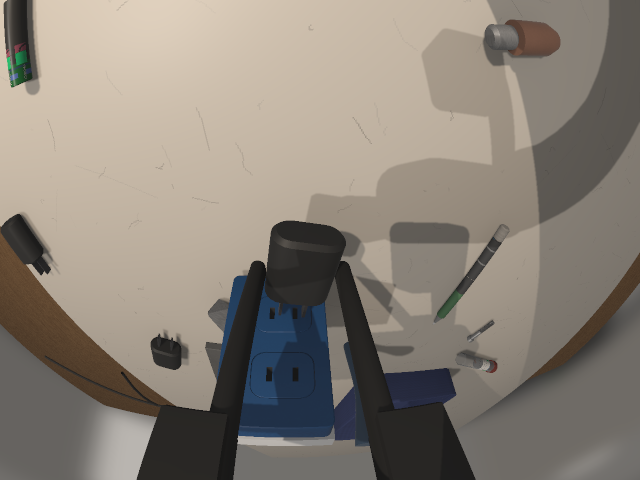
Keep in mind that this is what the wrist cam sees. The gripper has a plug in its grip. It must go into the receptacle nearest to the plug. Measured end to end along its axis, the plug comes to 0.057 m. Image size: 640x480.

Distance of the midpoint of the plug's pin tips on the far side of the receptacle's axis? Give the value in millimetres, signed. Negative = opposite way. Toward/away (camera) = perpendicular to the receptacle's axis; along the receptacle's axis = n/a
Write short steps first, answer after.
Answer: Tip at (291, 312), receptacle at (283, 313)
Gap along the axis ≈ 2.4 mm
Pushed straight in, it lands at (291, 314)
Its miss has a component of 2.0 px closer to the camera
Scale that way ≈ 1.47 px/mm
Offset = 2.0 / 1.47 = 1.4 mm
Answer: -1.4
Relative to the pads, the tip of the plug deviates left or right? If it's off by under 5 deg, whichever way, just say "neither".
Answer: Left
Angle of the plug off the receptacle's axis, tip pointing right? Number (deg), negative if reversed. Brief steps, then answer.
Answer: Tip at (291, 312)
50 mm back along its center line: (307, 244)
If it were straight, that would be at (286, 243)
The difference has a component of 20.4 px right
At about 2.37 px/mm, that's 20.4 / 2.37 = 8.6 mm
Its tail end leans asin(8.6 / 50) = 10° that way, so its tip points left
Answer: -10
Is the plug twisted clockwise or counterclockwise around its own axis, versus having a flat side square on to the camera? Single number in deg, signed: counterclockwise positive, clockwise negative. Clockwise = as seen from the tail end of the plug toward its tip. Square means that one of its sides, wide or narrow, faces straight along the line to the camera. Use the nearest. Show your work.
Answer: Across its tip, its midline runs from (278, 310) to (304, 313)
Square to the camera, that would run from (278, 309) to (304, 315)
So it's rolled about 10° counterclockwise
Answer: 10
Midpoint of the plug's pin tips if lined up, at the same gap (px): (283, 310)
